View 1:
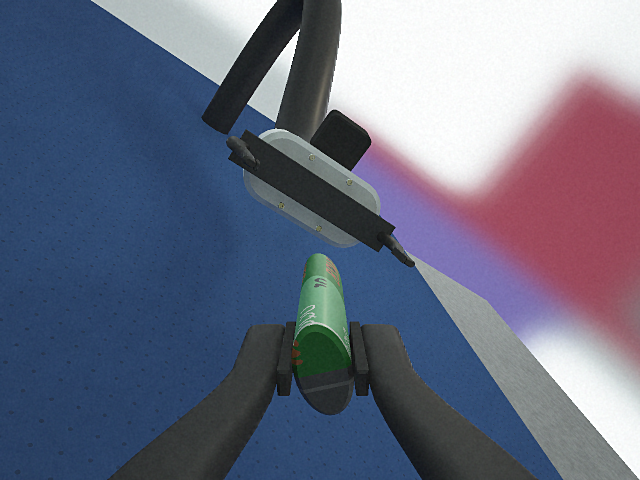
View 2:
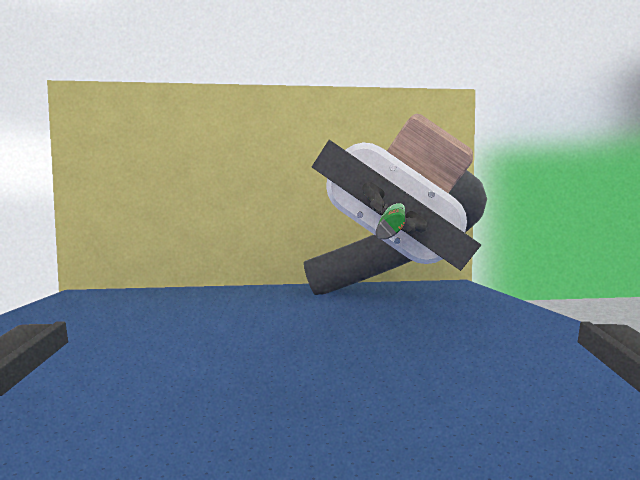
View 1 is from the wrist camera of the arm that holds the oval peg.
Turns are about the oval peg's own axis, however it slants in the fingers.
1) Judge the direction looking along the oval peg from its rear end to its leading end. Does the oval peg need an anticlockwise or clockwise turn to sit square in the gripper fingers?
Clockwise
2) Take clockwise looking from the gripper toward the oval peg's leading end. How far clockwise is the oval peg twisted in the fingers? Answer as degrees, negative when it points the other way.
-13
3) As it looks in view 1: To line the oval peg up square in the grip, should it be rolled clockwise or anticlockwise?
Clockwise
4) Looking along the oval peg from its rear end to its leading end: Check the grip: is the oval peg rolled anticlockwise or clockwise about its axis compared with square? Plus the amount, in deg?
13 degrees anticlockwise
